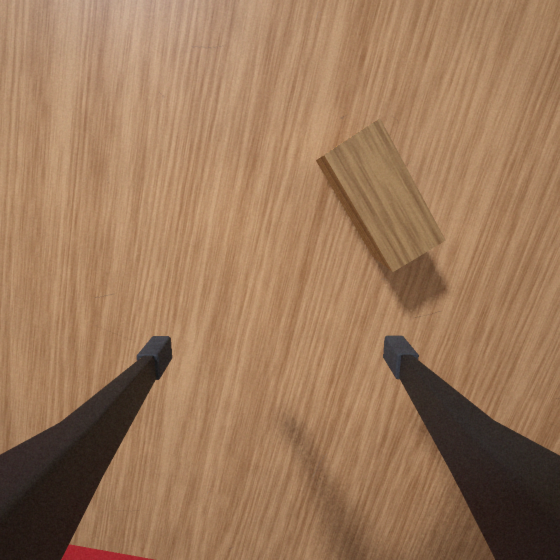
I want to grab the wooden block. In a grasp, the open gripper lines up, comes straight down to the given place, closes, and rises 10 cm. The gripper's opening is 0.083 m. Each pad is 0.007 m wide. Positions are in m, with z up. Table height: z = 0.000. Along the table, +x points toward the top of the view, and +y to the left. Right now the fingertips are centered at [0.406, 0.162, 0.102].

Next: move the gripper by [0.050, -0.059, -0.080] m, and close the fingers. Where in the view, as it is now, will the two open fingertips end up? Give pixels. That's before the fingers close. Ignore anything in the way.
[308, 206] and [454, 206]

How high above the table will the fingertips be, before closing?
0.022 m

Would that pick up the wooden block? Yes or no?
Yes
